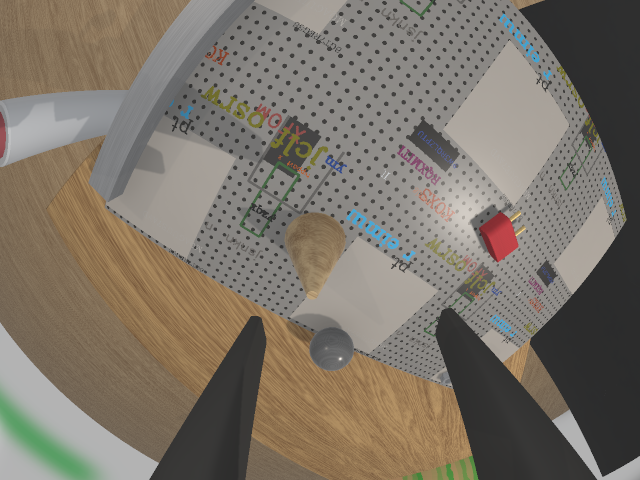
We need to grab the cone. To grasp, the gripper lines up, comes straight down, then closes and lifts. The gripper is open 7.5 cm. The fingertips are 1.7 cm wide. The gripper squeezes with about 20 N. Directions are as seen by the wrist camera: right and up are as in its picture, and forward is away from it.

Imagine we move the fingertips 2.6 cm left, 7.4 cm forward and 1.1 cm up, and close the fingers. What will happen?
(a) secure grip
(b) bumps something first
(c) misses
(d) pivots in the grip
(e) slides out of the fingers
a

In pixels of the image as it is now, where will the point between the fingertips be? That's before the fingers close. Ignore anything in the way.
(301, 278)

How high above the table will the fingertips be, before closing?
5.4 cm

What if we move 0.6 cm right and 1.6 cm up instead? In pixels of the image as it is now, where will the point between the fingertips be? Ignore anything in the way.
(369, 289)

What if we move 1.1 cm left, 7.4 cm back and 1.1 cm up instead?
(344, 415)

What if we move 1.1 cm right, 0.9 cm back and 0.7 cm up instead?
(384, 317)

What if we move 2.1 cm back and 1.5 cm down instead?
(359, 385)

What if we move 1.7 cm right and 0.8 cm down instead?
(392, 344)

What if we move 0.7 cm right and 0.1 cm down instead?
(370, 331)

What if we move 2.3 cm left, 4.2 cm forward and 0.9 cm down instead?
(304, 320)

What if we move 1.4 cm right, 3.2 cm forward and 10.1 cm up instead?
(369, 124)
